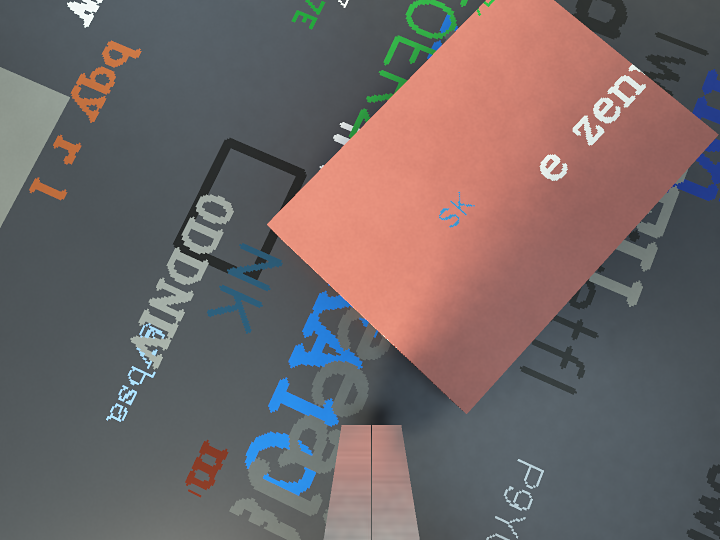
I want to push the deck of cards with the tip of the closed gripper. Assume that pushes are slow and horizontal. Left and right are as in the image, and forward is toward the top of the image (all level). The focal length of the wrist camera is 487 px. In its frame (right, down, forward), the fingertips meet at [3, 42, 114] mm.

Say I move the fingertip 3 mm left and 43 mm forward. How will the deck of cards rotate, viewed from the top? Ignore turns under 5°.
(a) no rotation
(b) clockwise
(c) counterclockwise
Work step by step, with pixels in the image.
The push goes from [371, 447] to [356, 265].
In the image, it goes mostly up.
The center of mass is at [484, 190].
The push's line passes left of the center of mass.
Pushing up, left of the center of mass, turns it clockwise.
Answer: b

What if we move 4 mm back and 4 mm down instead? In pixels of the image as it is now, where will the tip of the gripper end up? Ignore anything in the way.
[372, 462]
